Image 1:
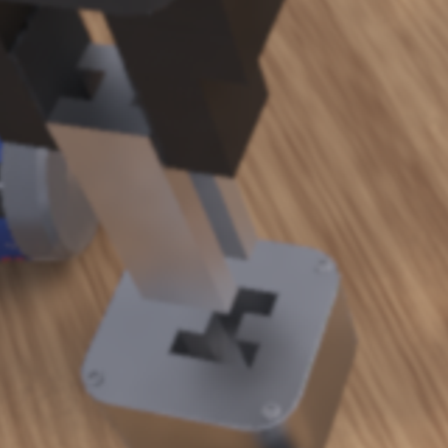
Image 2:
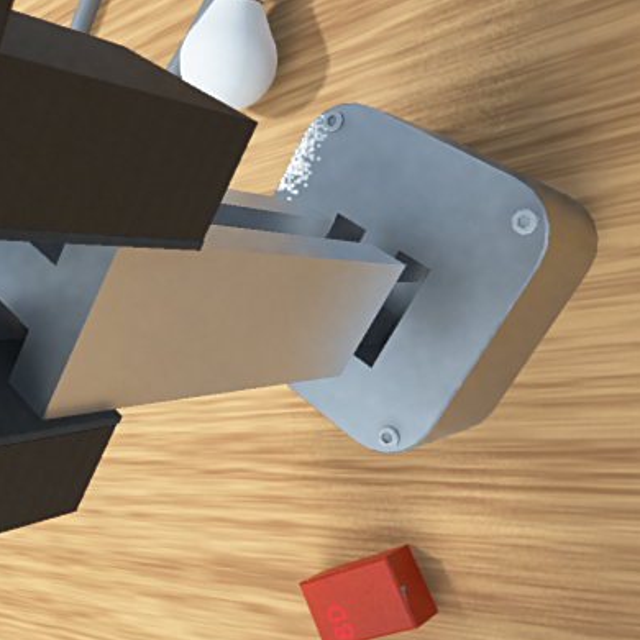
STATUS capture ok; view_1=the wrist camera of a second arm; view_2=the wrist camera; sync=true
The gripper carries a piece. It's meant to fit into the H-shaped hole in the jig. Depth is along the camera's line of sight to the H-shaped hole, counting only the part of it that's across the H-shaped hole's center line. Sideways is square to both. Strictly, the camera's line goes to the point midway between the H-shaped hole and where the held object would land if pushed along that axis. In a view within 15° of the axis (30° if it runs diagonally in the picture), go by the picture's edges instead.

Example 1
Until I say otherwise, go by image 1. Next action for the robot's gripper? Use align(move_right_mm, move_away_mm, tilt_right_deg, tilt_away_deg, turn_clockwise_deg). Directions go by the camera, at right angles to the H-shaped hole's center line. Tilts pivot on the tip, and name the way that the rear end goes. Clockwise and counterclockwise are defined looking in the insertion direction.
align(-0.4, -4.1, 0, -1, 0)
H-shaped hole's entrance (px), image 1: (224, 323)
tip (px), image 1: (201, 267)
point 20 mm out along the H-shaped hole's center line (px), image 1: (205, 280)
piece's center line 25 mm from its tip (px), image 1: (172, 207)
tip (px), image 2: (322, 287)
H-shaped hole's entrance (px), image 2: (354, 289)
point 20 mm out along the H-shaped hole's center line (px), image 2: (300, 288)
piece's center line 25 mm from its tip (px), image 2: (237, 285)
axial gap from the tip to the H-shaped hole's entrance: 20 mm
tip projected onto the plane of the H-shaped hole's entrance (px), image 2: (374, 288)
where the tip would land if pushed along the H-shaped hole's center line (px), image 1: (220, 310)
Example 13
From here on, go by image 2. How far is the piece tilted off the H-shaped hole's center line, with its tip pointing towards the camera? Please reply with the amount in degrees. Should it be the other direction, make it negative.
-1
